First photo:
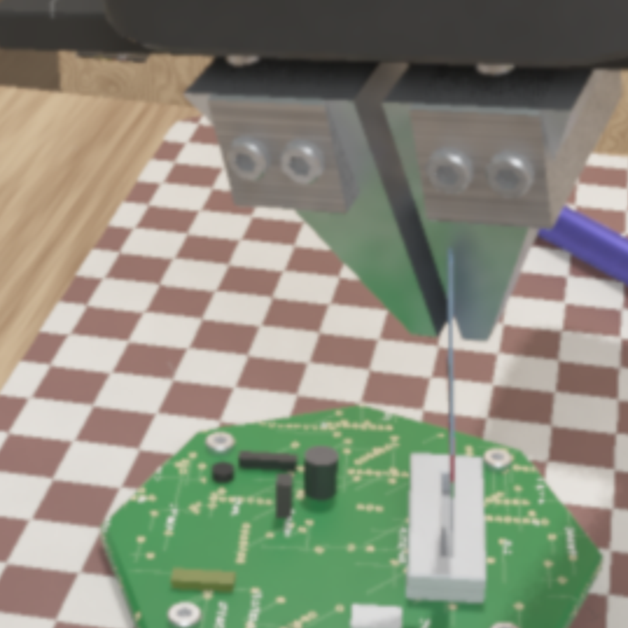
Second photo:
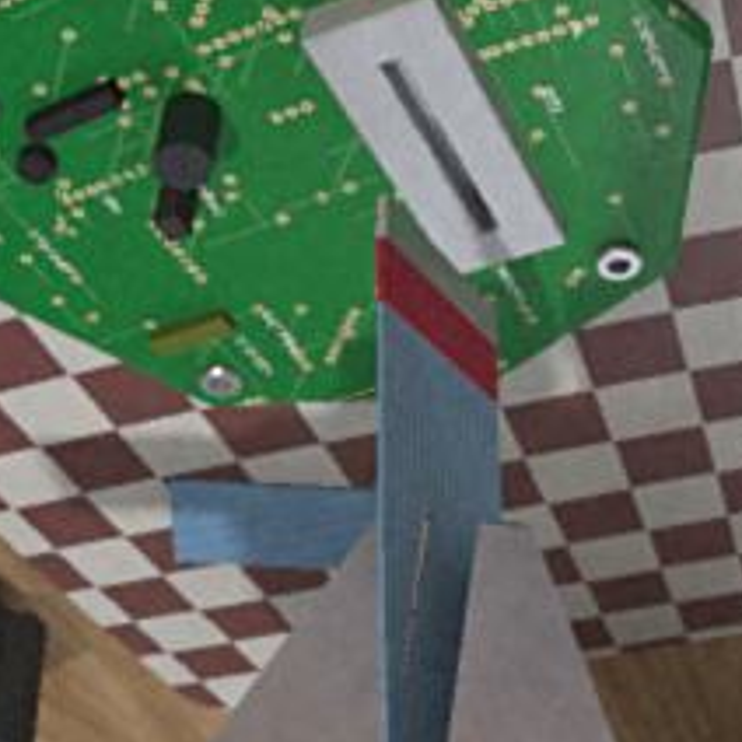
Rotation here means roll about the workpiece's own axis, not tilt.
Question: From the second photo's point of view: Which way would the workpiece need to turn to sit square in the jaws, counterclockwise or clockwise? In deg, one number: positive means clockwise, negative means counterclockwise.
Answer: 20
